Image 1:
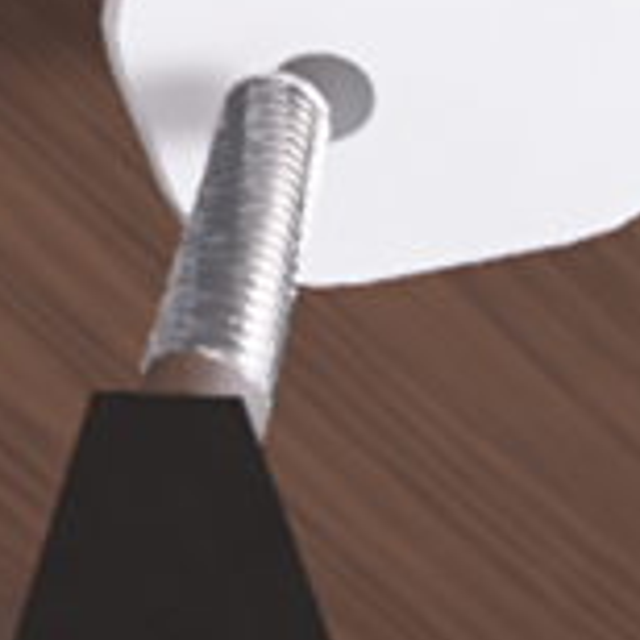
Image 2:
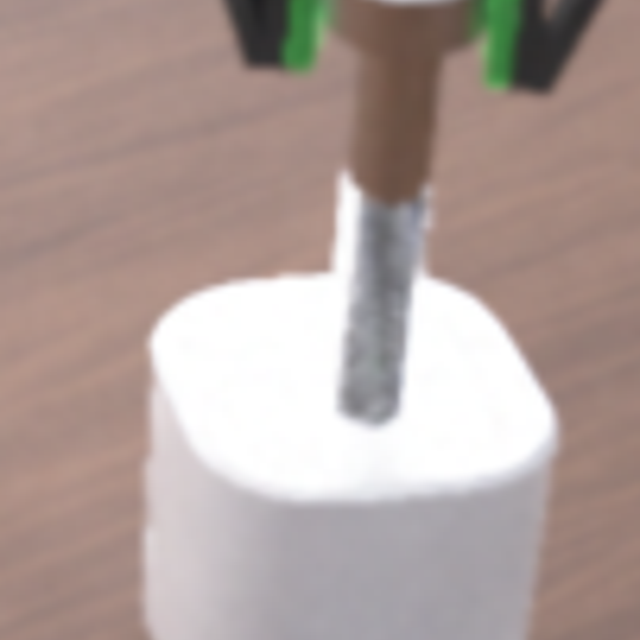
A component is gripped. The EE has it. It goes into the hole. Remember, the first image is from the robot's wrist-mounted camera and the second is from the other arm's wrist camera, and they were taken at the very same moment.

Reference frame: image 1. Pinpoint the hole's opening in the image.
[319, 98]
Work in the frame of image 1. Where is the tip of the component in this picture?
[276, 114]
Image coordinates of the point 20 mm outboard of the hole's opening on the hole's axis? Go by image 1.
[322, 296]
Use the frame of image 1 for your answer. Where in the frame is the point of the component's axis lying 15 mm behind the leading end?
[239, 257]
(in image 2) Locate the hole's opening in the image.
[369, 407]
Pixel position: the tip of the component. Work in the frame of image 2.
[367, 402]
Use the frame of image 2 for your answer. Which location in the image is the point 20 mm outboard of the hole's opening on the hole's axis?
[386, 233]
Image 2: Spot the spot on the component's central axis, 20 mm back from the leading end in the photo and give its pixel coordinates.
[382, 243]
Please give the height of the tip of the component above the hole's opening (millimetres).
2
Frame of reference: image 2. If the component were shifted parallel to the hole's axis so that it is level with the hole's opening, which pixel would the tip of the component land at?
[365, 423]
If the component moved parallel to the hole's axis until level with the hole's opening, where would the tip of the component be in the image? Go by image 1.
[276, 92]
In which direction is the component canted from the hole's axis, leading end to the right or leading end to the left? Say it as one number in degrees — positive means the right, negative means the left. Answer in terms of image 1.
+8
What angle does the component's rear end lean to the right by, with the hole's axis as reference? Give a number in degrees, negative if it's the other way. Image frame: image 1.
-8
